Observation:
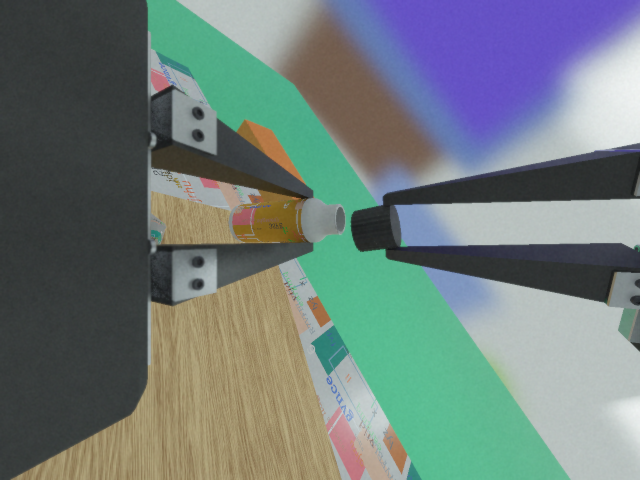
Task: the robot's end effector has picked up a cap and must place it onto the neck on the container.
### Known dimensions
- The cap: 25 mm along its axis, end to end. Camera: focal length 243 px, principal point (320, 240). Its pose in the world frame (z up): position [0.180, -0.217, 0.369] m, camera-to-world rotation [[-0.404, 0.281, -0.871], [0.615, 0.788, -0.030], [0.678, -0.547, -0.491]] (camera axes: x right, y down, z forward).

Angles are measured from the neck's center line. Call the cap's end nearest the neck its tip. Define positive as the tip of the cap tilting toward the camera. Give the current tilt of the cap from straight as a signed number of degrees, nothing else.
-3

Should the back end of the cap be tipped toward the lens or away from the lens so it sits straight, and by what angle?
Away from the lens, 3°

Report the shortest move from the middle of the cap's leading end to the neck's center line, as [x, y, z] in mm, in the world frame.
[-4.2, -6.6, 4.6]

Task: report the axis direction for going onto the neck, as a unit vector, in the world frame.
[-0.01, -0.57, -0.82]

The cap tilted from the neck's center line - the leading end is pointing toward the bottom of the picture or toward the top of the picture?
down

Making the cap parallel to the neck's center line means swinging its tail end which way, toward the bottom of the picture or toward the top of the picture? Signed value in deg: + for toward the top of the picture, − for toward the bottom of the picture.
-8

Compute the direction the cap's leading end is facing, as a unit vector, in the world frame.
[-0.03, -0.43, -0.90]
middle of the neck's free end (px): (340, 219)
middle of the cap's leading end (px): (358, 231)
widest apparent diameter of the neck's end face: 29 px
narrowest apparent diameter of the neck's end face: 10 px
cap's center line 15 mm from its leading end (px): (380, 227)
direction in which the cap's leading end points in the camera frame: [-0.86, 0.14, 0.48]
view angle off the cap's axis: 70°
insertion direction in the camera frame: [-0.90, 0.00, 0.43]

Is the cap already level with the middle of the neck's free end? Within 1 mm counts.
no
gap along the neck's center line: 14 mm
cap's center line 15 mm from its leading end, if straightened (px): (380, 230)
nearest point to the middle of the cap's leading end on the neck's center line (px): (359, 218)
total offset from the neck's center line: 9 mm
